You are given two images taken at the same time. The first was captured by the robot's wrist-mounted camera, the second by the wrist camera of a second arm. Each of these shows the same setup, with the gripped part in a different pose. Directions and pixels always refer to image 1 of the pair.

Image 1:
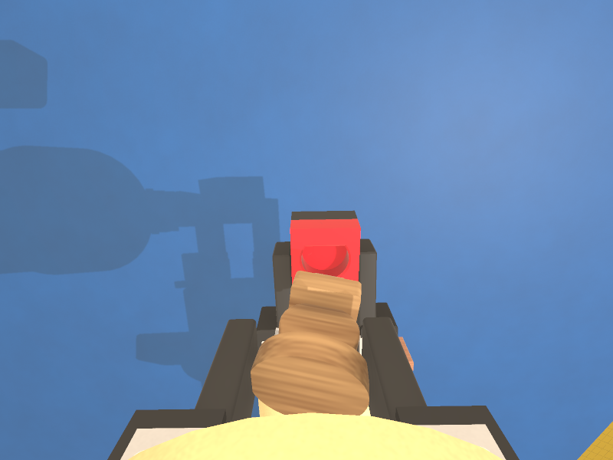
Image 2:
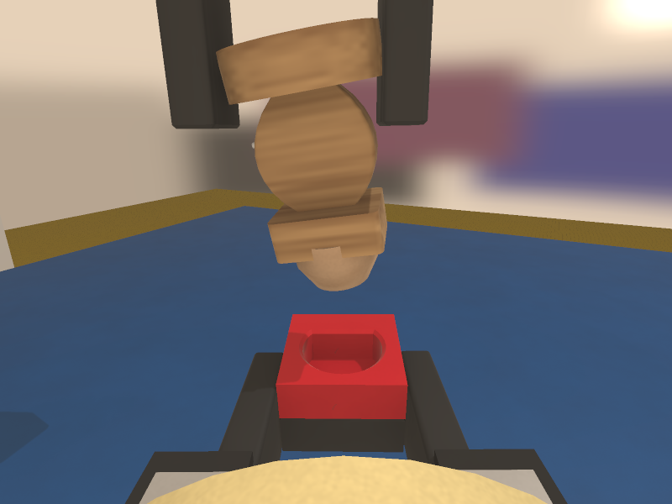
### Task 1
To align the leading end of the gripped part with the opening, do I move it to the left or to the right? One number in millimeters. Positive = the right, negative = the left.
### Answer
-0.1
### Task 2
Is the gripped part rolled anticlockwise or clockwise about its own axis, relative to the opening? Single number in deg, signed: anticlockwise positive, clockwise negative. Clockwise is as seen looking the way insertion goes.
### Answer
-8
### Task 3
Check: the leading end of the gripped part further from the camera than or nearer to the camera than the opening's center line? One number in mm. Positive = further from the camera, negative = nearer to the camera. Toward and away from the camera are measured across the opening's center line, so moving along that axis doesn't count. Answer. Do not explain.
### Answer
0.0
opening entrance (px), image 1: (325, 259)
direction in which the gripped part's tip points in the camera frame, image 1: [0.15, -0.40, 0.90]

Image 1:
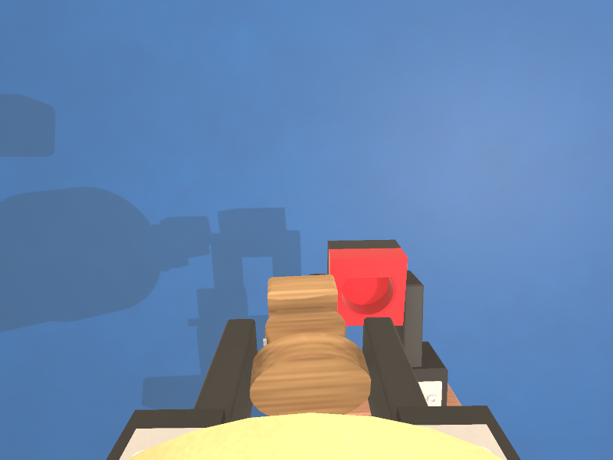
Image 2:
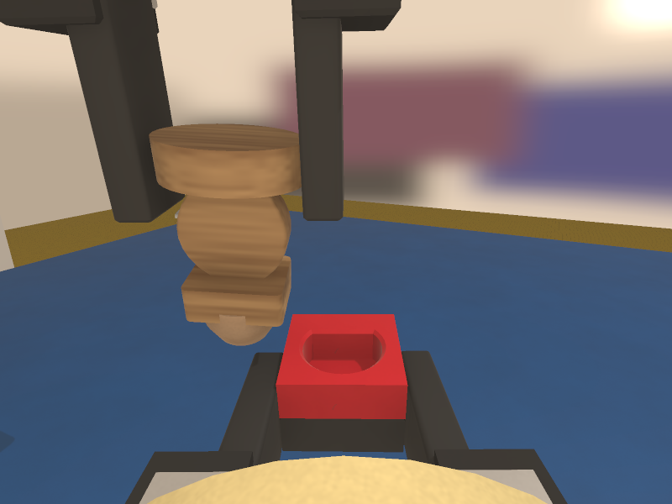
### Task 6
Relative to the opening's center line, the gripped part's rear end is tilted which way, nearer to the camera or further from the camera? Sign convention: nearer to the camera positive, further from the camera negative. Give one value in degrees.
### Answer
-7
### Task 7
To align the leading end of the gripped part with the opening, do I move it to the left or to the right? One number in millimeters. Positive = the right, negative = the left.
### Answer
28.5
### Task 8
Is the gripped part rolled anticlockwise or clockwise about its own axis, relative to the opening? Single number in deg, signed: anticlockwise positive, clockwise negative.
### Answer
0
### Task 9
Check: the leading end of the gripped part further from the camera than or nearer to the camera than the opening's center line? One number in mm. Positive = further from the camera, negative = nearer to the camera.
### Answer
-9.9
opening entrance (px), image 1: (367, 292)
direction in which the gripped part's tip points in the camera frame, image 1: [-0.07, -0.40, 0.91]

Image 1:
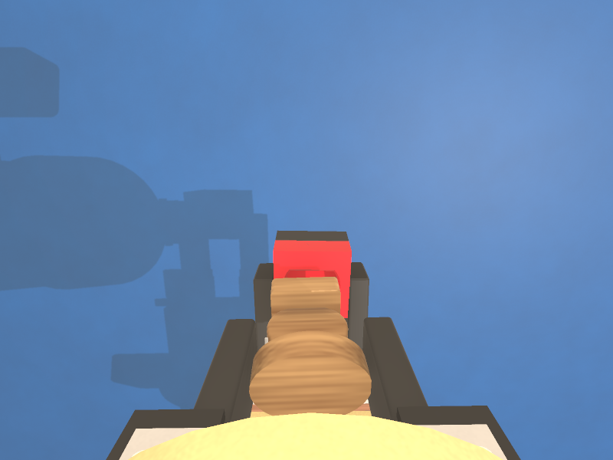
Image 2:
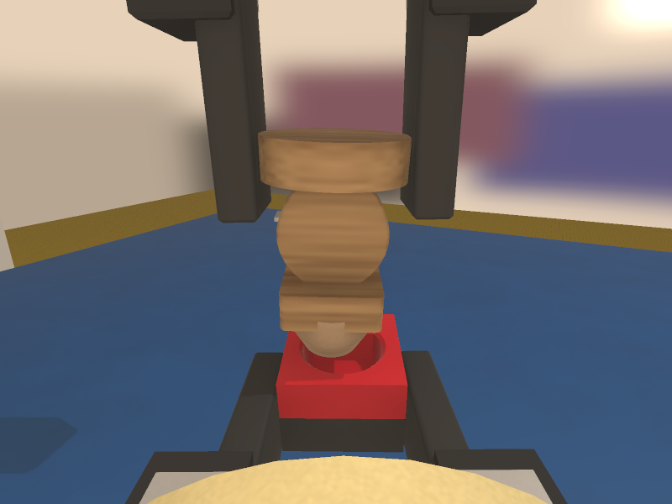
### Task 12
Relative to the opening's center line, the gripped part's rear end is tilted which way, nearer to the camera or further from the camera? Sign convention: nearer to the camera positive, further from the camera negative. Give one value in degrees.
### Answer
0
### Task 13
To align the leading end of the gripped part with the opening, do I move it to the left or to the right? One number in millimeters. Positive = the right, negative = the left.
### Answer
3.3
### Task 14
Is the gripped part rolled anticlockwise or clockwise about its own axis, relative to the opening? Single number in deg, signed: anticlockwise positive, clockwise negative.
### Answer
1
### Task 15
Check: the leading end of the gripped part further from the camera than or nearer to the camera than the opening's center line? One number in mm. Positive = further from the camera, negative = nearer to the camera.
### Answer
-0.2
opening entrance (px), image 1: (311, 285)
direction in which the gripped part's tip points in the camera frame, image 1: [-0.04, -0.37, 0.93]

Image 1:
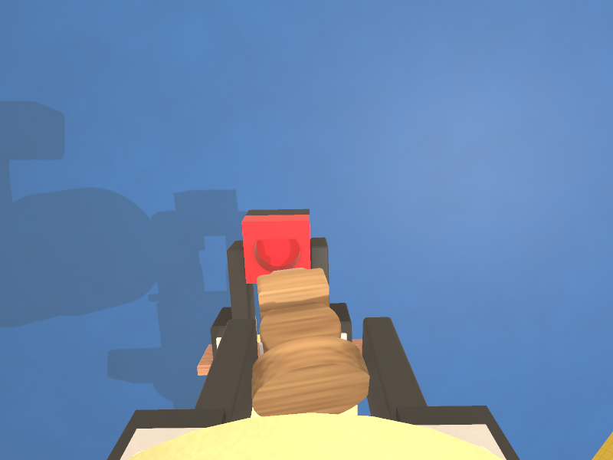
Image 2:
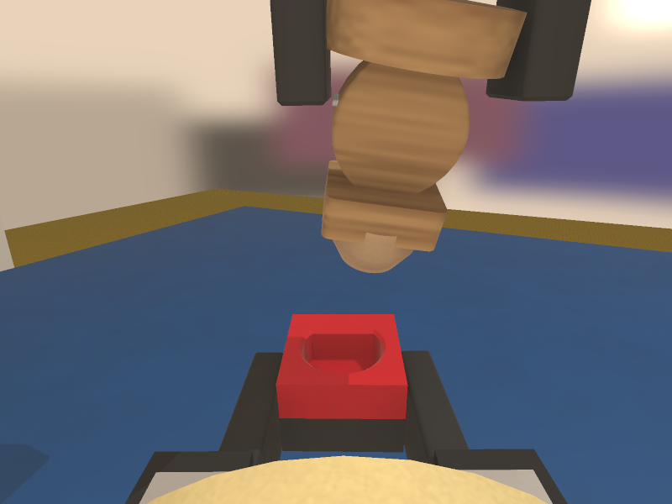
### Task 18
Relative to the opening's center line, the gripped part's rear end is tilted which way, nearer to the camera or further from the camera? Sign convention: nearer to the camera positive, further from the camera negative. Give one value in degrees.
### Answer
-10
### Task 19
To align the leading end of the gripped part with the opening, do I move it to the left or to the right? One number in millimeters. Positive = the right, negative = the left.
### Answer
-6.9
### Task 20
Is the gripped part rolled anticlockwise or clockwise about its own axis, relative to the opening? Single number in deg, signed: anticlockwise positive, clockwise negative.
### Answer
2
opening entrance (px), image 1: (277, 252)
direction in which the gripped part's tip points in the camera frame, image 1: [-0.17, -0.48, 0.86]

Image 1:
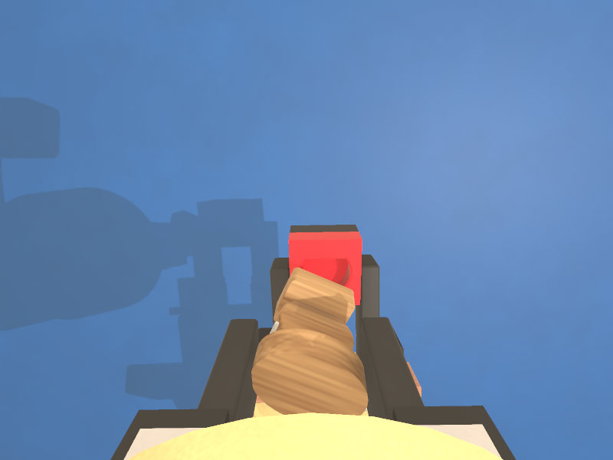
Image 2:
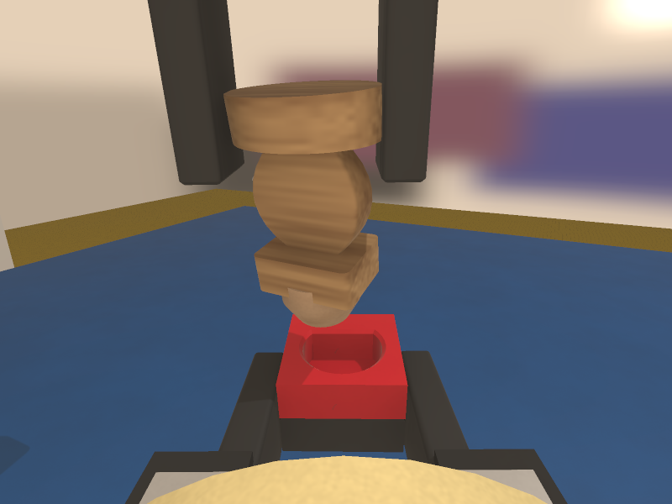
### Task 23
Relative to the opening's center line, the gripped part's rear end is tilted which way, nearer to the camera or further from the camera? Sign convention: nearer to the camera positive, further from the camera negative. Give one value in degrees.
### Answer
-5
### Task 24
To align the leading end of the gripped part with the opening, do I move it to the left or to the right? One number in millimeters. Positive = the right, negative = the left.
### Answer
4.9
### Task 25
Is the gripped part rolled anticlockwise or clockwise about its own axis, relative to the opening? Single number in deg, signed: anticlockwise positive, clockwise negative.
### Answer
-25
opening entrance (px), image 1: (325, 273)
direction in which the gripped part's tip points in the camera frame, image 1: [0.05, -0.39, 0.92]
